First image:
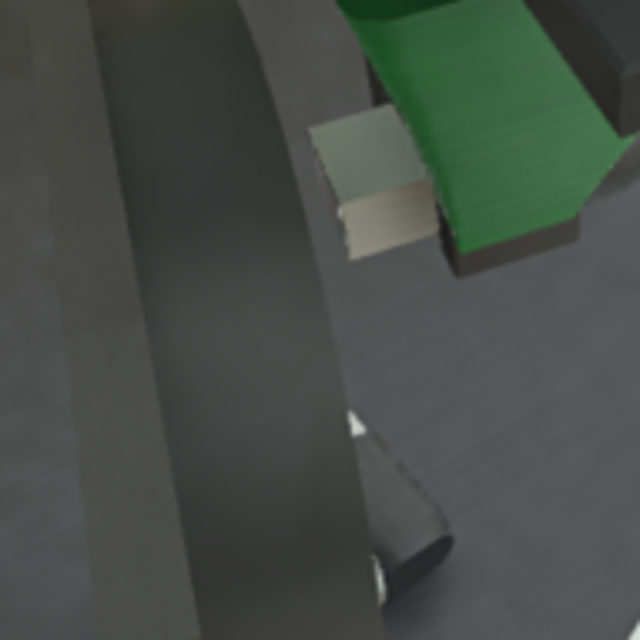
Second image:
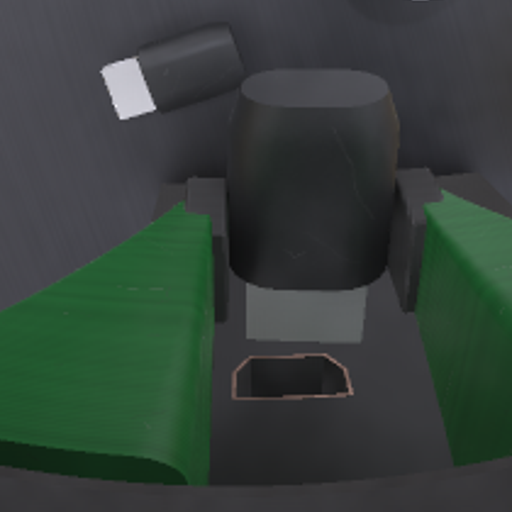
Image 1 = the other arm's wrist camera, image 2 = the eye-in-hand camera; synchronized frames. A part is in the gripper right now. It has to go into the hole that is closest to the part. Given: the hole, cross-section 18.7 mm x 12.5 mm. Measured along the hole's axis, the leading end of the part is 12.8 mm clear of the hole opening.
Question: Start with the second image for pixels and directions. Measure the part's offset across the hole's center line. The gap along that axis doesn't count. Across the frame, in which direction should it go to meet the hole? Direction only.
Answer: left
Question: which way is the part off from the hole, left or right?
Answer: right
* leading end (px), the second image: (305, 319)
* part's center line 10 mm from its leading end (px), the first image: (398, 178)
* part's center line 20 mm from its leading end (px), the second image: (309, 228)
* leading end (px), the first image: (329, 199)
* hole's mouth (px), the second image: (290, 376)
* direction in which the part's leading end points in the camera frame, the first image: [-0.95, 0.29, -0.12]
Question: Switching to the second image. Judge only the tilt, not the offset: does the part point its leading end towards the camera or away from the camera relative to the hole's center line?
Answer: away
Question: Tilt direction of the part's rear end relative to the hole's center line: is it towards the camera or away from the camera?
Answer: towards
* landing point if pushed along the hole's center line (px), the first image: (238, 216)
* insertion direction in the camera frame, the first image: [-0.96, 0.16, -0.21]
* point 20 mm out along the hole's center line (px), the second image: (295, 285)
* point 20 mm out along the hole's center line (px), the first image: (375, 181)
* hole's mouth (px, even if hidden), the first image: (235, 206)
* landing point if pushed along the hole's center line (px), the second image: (301, 375)
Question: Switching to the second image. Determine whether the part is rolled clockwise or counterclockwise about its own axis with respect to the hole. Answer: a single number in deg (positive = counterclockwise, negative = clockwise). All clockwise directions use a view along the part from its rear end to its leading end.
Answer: -7
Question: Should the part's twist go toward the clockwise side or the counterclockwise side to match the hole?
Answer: counterclockwise
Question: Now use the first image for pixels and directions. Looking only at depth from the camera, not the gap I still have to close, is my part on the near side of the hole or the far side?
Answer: It's on the near side.
